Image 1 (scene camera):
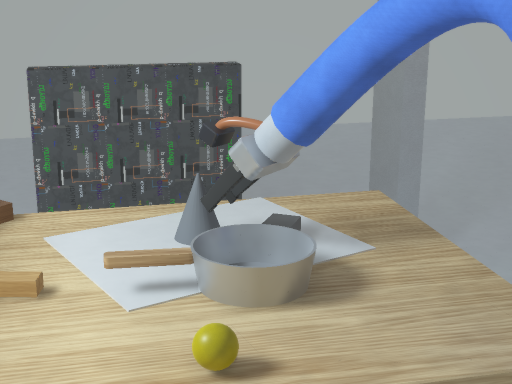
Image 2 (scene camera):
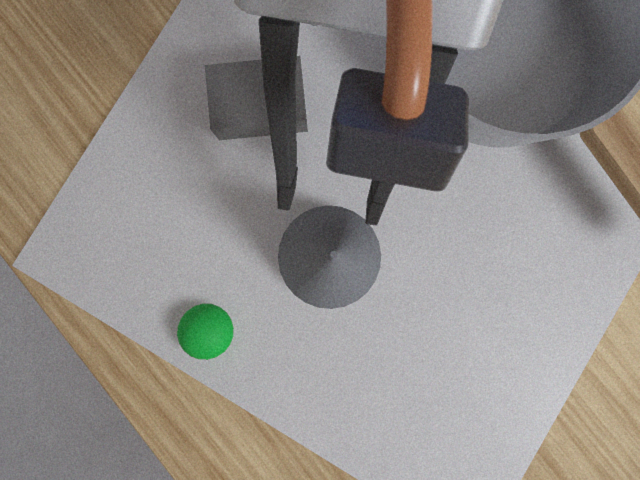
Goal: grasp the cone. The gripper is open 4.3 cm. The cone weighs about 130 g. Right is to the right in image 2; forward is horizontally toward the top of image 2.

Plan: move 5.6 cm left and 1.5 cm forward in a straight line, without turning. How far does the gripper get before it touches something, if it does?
All the way
